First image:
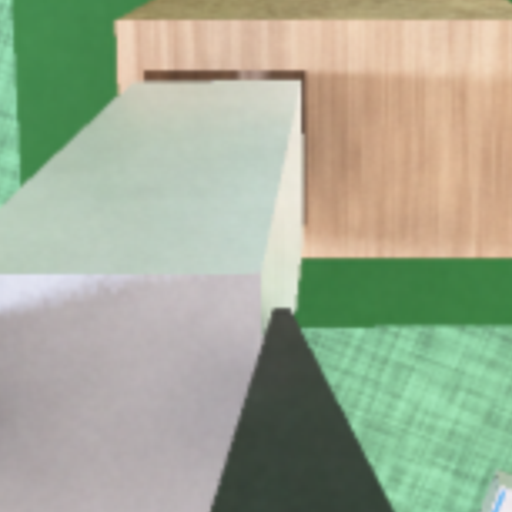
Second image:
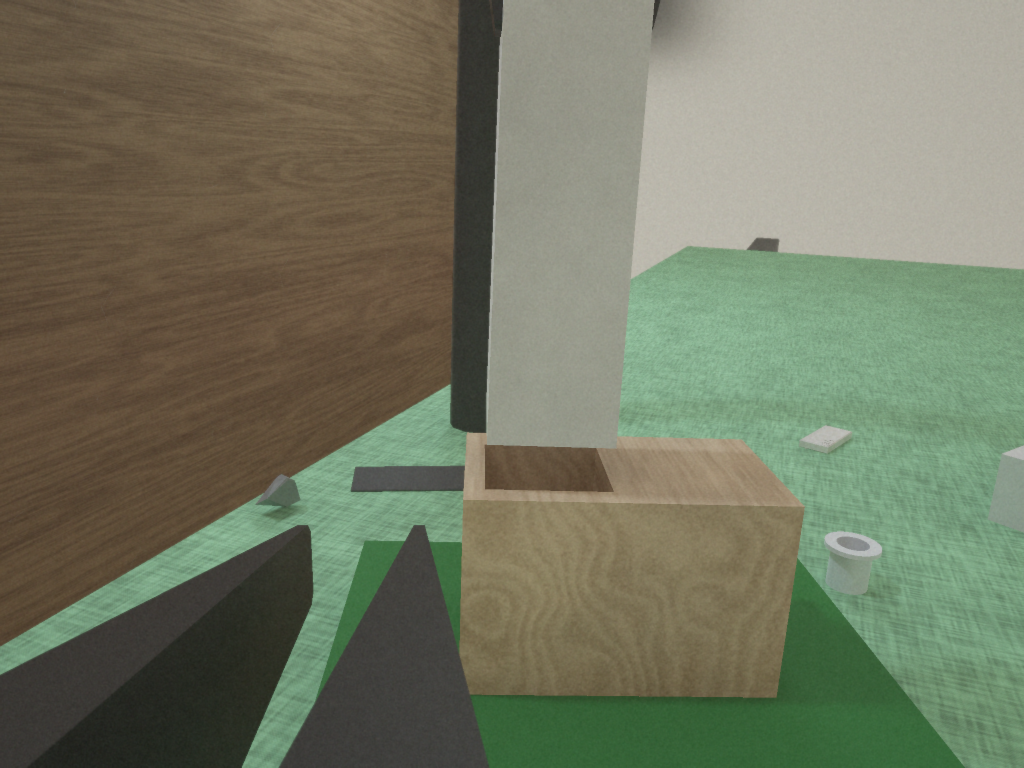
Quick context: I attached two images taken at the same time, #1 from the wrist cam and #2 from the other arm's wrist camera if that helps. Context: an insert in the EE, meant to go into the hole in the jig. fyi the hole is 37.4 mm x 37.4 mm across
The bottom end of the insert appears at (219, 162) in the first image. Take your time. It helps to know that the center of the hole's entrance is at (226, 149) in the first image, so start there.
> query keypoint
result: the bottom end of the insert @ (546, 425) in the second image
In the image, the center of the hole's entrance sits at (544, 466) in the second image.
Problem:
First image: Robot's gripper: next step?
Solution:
It's lined up and straight, so slide it straight in.
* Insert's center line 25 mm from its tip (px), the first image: (206, 191)
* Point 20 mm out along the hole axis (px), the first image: (216, 169)
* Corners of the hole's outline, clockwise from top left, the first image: (144, 70), (305, 70), (306, 226), (148, 226)
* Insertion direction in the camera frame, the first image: [0.00, -0.17, 0.99]
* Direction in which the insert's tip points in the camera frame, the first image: [-0.01, -0.17, 0.98]
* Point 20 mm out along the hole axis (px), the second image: (548, 405)
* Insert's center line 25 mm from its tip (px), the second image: (551, 346)
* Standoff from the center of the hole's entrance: 13.5 mm
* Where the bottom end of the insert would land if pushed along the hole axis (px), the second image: (544, 466)
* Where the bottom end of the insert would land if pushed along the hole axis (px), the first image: (225, 149)
